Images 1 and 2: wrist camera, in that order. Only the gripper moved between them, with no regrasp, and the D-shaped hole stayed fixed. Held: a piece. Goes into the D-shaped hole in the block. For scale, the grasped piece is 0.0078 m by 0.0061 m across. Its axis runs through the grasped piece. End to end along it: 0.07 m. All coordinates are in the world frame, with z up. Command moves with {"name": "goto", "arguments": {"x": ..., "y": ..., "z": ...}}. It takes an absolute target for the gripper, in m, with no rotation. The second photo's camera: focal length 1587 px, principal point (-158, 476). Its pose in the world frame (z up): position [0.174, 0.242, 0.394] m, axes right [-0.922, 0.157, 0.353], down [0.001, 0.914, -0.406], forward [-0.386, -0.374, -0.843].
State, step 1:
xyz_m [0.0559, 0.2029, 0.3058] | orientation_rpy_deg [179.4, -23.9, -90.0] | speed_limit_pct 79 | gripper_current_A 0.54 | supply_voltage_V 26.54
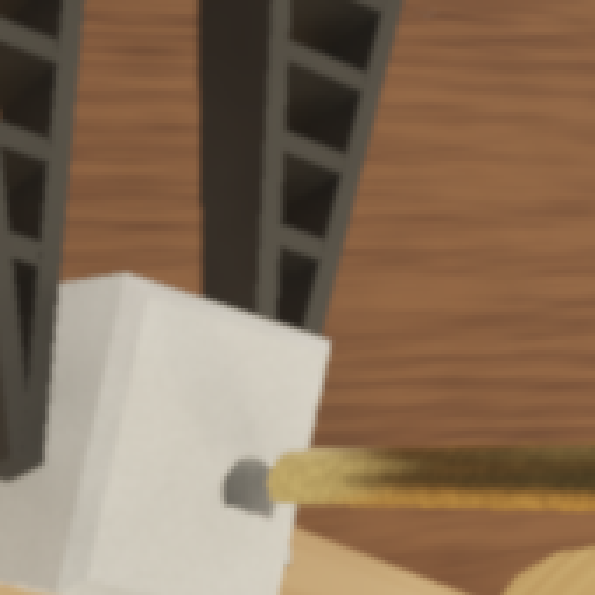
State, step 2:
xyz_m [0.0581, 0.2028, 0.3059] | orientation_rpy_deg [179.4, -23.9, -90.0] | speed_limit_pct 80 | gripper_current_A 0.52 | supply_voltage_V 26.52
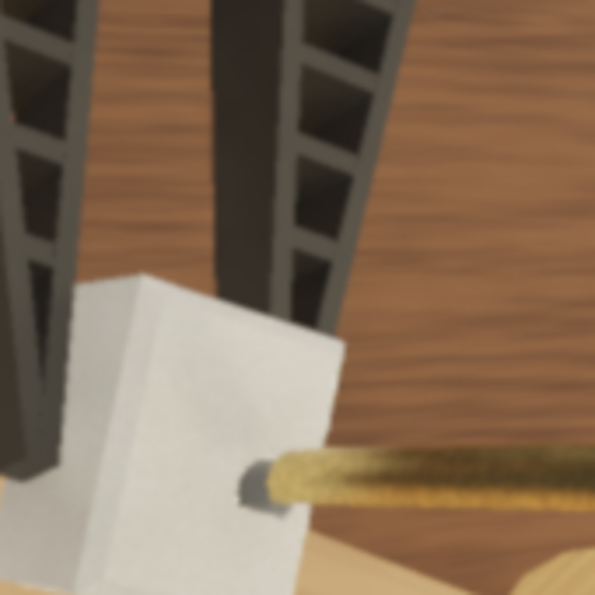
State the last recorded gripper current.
0.52 A
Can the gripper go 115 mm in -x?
{"name": "goto", "arguments": {"x": -0.0569, "y": 0.2028, "z": 0.3059}}
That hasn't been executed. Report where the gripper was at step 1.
[0.0559, 0.2029, 0.3058]
